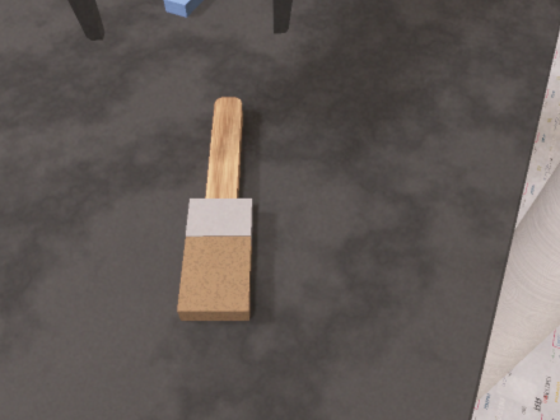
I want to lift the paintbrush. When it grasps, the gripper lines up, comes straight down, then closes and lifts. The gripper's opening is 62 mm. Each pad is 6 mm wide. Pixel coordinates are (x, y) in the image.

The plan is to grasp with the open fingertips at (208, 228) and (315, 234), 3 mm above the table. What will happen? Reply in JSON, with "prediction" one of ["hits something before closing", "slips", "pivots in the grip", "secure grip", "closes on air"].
{"prediction": "hits something before closing"}
